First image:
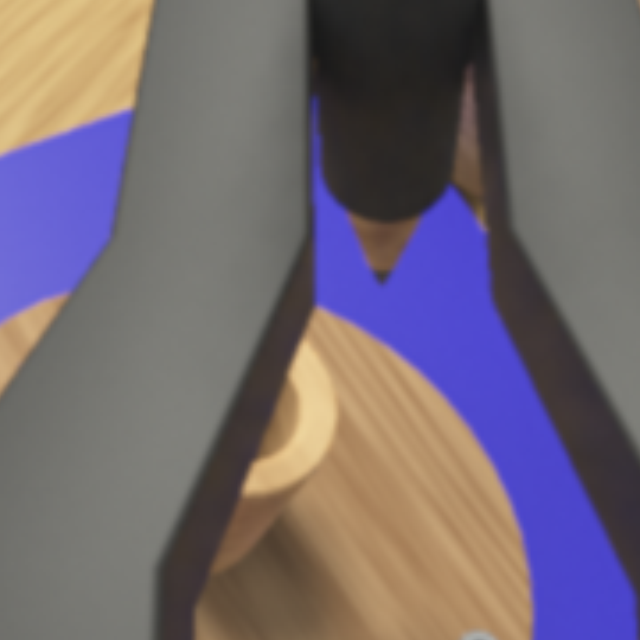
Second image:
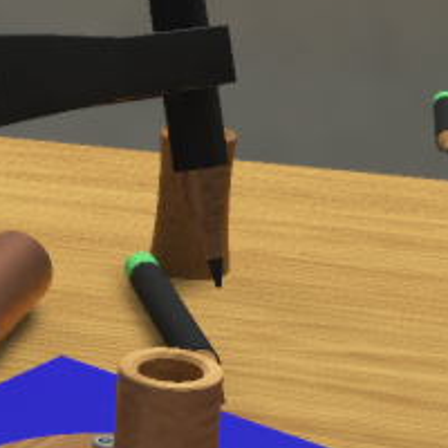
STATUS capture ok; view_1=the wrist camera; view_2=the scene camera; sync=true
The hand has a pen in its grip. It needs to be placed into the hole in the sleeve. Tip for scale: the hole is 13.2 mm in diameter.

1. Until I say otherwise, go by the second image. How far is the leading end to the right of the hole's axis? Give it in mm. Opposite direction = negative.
+8.0
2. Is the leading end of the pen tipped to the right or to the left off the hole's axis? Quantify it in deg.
12 degrees right
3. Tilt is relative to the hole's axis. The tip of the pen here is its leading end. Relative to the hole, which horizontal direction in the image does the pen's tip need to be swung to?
Left
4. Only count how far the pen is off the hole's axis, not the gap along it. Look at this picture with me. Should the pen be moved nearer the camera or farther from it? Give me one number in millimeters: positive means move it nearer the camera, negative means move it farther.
-5.8 mm
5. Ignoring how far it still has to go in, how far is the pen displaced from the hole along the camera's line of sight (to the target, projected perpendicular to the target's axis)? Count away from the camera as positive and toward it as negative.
-5.8 mm
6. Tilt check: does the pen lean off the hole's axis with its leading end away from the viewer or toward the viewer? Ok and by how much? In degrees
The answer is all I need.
14 degrees toward
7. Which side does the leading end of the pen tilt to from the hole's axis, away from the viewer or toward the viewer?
Toward
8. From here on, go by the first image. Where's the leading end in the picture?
(381, 280)
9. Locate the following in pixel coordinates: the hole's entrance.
(241, 399)
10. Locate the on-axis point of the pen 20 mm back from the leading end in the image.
(386, 180)
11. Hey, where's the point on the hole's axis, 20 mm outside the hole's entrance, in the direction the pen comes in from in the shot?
(293, 312)
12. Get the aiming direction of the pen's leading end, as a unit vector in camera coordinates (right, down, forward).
[0.00, 0.56, 0.83]
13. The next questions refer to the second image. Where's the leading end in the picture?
(218, 287)
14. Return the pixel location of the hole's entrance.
(170, 367)
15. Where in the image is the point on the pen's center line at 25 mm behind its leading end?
(199, 157)
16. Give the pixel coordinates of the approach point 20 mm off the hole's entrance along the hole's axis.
(177, 271)
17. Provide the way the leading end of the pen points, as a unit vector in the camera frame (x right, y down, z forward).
[0.15, 0.99, 0.01]
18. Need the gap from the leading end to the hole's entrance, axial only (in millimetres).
19.5
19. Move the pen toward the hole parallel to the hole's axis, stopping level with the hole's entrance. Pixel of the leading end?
(211, 382)
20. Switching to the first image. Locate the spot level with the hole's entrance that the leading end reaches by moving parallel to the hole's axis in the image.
(322, 366)
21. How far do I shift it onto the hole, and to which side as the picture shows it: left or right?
8.5 mm to the left
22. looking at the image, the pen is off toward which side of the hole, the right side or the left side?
the right side
